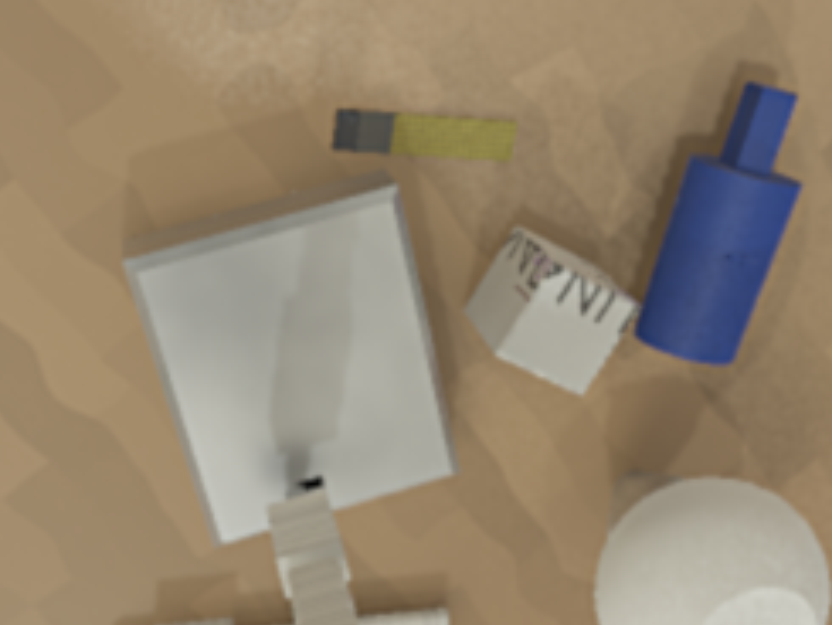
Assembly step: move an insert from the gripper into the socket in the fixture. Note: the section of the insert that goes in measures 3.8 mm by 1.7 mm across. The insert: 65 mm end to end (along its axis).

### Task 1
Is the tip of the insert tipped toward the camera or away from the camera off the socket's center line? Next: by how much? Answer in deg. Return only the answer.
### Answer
away, 0.7°
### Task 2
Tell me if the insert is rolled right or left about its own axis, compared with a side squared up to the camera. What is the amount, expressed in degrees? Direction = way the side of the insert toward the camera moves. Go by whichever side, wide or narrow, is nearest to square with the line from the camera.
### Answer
Hard to tell from this view: probably between 8.0° left and 35.0° right. A closer look or another angle would help.
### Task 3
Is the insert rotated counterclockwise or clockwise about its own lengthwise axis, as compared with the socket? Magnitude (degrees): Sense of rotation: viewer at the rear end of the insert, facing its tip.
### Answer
Hard to tell from this view: somewhere between 15.0° clockwise and 28.0° counterclockwise. I'd look again from closer, or from another side.
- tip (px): [294, 490]
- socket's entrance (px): [311, 484]
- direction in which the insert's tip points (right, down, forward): [-0.16, -0.32, 0.93]
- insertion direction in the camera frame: [-0.18, -0.32, 0.93]
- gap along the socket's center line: 0.3 mm
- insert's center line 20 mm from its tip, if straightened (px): [312, 559]
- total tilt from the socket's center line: 1.0°
